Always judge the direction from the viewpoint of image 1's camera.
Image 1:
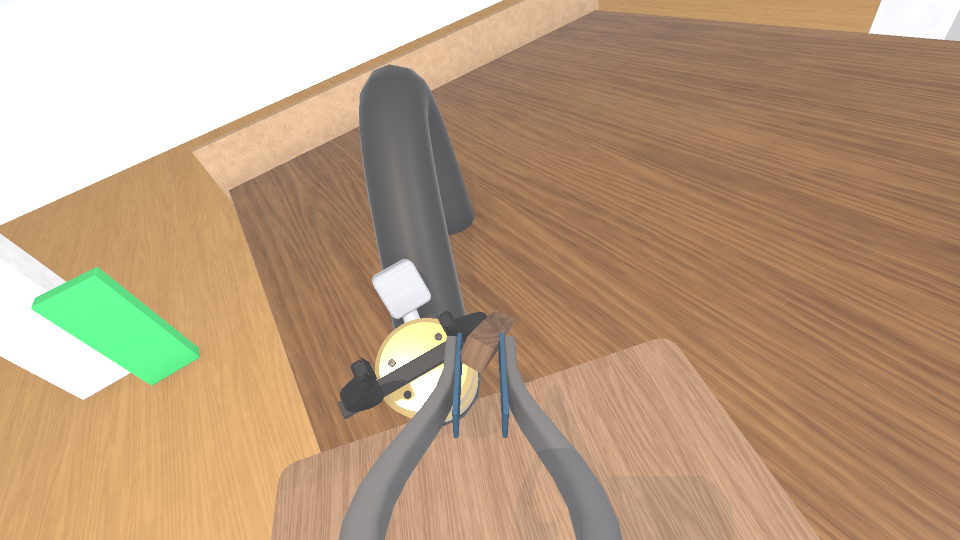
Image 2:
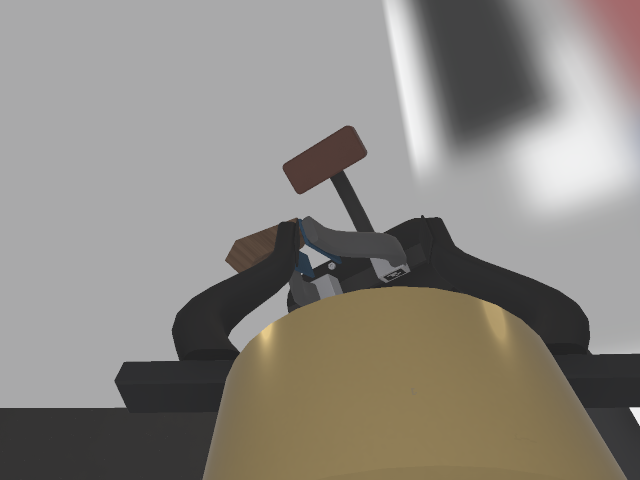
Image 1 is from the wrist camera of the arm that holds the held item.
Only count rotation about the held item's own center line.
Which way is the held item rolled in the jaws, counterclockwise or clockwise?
clockwise
